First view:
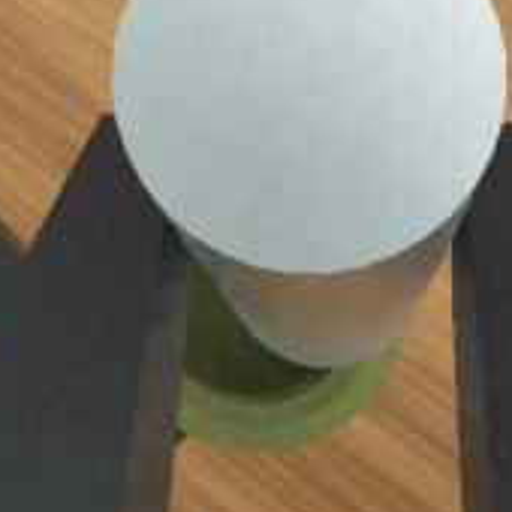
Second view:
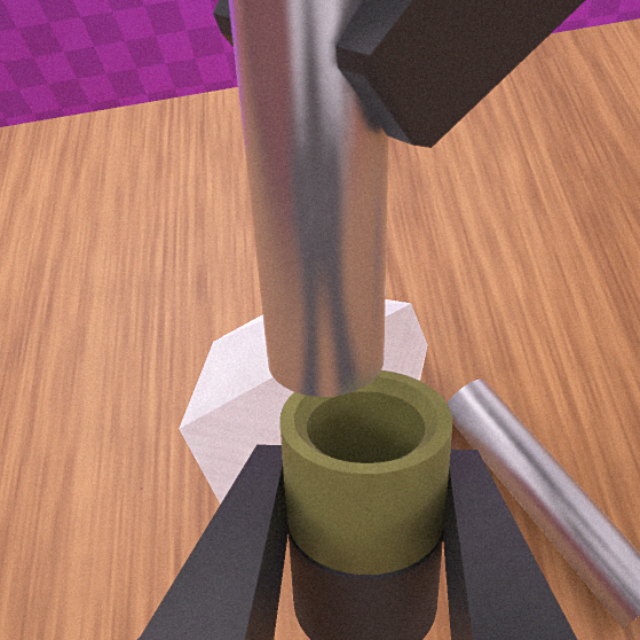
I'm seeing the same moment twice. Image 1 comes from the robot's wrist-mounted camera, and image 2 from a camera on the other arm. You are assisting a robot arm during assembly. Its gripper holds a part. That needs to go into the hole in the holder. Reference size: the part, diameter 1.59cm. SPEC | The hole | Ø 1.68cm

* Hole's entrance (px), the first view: (258, 298)
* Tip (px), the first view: (326, 262)
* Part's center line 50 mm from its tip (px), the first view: (316, 161)
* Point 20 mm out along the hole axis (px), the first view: (266, 296)
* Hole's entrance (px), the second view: (365, 415)
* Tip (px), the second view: (325, 358)
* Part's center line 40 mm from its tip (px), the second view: (312, 50)
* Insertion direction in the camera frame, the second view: [0.02, 0.86, 0.51]
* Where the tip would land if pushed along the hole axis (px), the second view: (327, 408)
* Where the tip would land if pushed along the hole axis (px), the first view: (319, 265)

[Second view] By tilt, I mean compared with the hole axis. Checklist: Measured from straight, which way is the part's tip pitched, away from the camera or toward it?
The tip is pitched 6° away from the camera.

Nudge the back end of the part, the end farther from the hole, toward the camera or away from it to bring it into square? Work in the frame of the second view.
Away from it

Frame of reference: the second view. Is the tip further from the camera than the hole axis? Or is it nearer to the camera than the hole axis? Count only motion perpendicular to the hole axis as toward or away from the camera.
Further

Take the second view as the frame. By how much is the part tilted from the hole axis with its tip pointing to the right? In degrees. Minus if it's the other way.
0

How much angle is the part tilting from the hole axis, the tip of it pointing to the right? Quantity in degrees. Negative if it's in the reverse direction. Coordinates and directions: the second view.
0
